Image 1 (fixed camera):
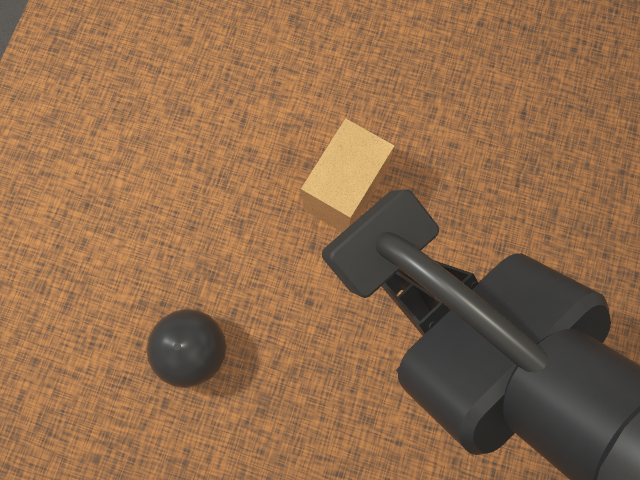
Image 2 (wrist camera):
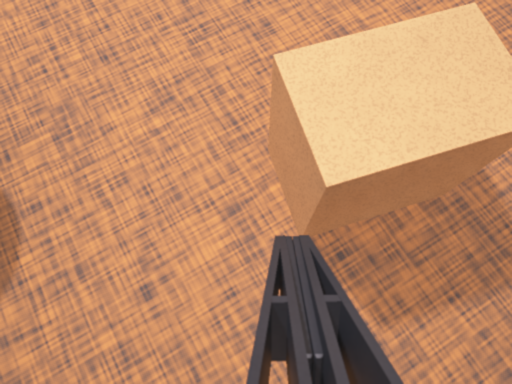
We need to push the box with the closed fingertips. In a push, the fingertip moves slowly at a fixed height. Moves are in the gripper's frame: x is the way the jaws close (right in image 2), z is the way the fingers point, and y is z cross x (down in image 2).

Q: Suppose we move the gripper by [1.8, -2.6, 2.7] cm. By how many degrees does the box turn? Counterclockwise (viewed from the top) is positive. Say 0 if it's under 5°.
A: -24

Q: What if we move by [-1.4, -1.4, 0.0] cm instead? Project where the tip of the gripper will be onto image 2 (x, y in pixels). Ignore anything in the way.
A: [242, 209]

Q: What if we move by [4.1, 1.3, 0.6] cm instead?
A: [416, 273]

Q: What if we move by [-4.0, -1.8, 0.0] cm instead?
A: [145, 198]
